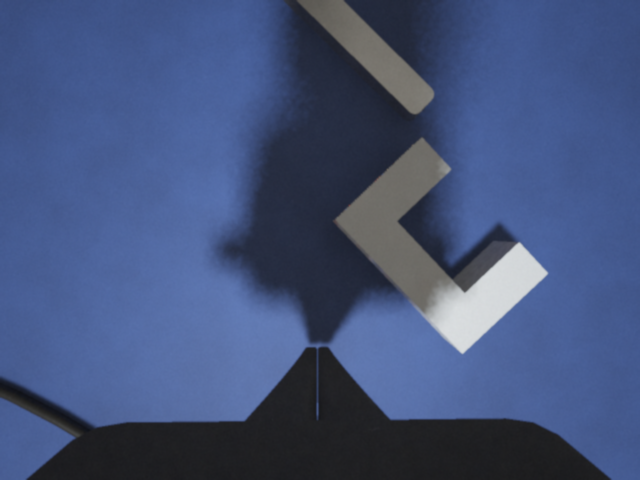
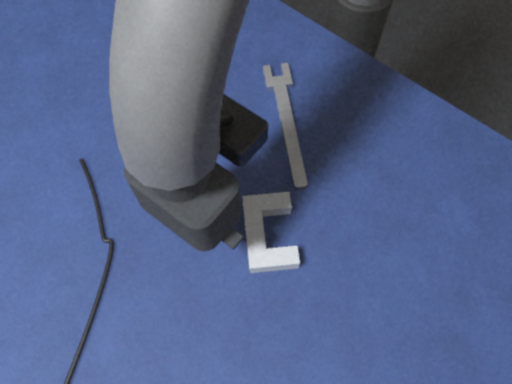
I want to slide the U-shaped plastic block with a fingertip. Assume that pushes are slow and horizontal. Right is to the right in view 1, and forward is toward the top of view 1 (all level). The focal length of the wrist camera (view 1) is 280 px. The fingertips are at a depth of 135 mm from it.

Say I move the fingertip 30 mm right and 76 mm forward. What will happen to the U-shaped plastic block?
It slides, and turns clockwise by about 30° (seen from above).

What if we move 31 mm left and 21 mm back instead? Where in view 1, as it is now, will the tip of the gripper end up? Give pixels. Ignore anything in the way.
(253, 399)

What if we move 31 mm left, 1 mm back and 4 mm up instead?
(251, 362)
